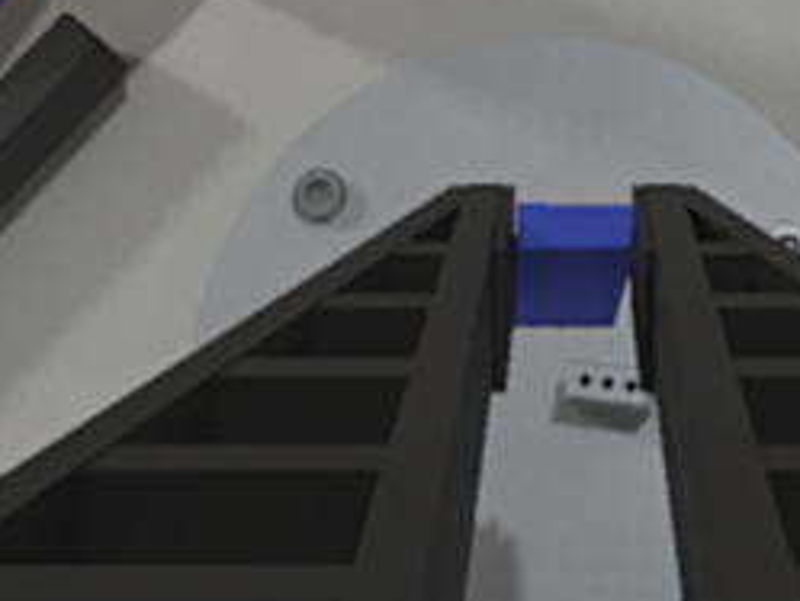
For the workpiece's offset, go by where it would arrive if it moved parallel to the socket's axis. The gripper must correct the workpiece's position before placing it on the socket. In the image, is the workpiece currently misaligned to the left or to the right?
To the left
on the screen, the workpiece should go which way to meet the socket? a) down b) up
b
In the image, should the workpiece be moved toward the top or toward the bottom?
Top
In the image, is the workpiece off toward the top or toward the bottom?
Bottom
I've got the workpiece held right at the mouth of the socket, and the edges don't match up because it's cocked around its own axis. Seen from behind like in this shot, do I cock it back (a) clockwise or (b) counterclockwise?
a
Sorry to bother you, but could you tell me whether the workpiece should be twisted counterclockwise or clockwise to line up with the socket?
Clockwise
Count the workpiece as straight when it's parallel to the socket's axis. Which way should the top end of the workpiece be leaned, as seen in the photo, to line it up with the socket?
Left
